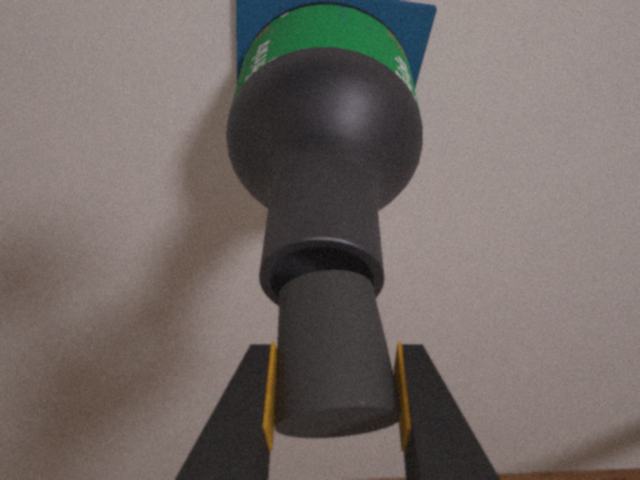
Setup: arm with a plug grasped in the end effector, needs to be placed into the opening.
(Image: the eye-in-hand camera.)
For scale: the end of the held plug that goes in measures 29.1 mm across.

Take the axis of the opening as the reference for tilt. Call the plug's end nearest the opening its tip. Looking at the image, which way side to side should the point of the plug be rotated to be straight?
Right
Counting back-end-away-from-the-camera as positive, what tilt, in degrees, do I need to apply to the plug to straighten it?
-11 degrees
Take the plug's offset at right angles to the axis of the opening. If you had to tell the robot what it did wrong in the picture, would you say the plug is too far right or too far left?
I'd say it's too far right.
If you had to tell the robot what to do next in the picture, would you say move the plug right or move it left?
I'd say move it left.
